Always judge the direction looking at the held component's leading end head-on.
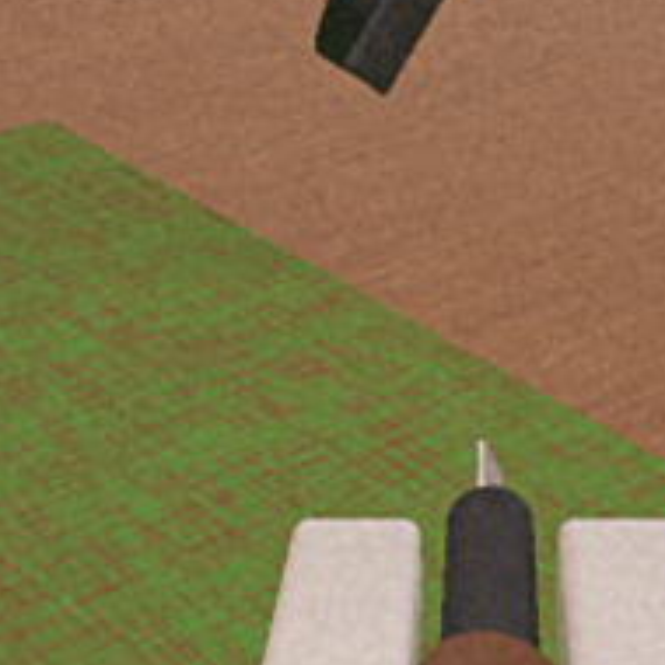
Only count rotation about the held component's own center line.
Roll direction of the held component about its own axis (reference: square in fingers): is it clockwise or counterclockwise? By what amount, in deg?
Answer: Clockwise, 24.0°
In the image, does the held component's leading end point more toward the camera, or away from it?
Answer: Away
